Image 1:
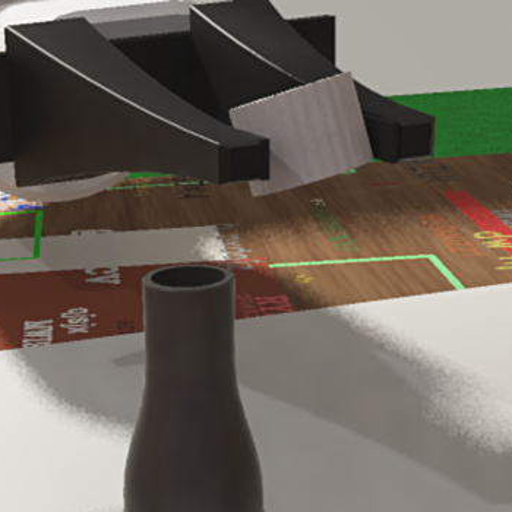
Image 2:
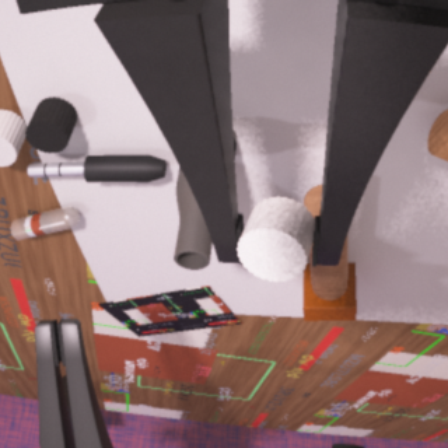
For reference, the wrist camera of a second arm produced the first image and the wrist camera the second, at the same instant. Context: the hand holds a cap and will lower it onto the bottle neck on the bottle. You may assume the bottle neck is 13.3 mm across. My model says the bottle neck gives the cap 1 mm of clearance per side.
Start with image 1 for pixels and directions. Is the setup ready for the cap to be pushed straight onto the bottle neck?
No. Swing the cap's rear end 15° right and 9° to the near side, pivoting on its leading end. Move the cap 19 mm left and 40 mm to the near side. Then guide it straight on.
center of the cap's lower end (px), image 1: [312, 177]
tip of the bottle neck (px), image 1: [188, 276]
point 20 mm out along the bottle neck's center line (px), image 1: [185, 138]
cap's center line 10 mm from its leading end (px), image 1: [296, 119]
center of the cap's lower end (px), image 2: [283, 223]
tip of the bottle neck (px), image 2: [191, 260]
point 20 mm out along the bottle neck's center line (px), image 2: [184, 310]
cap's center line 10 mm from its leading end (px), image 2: [275, 245]
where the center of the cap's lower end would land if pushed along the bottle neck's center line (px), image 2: [283, 211]
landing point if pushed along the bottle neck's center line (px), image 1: [311, 205]

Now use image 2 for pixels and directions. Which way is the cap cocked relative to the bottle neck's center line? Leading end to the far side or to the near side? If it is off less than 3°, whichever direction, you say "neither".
far side
